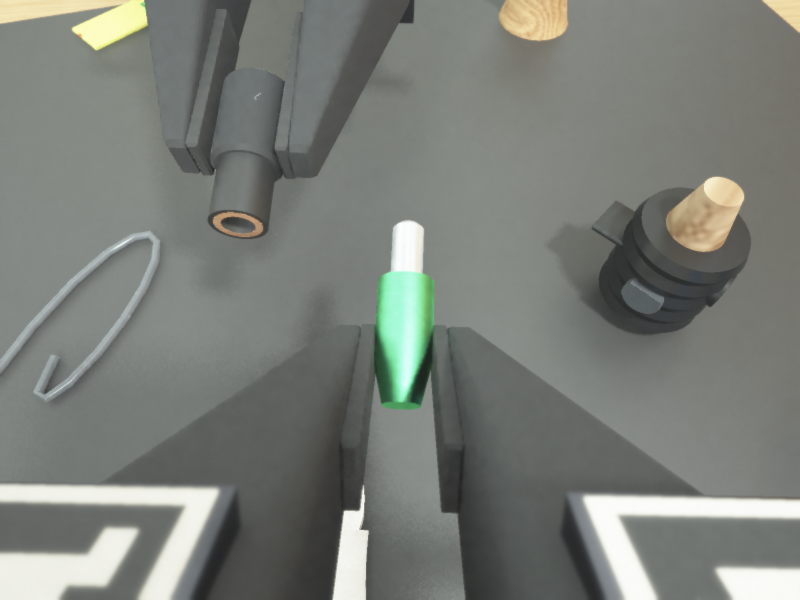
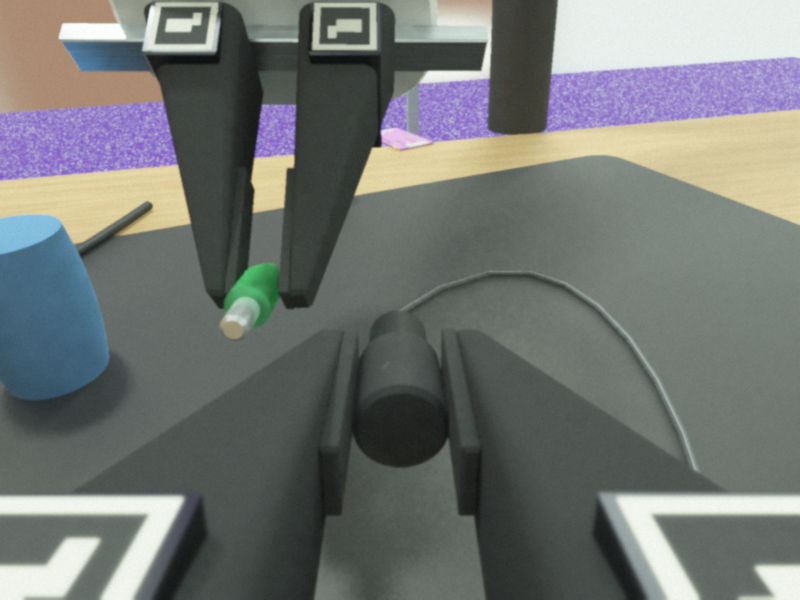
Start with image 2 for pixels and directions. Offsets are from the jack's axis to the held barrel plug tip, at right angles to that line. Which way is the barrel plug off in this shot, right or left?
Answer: It's off to the left.
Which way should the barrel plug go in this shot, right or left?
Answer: It should go right.
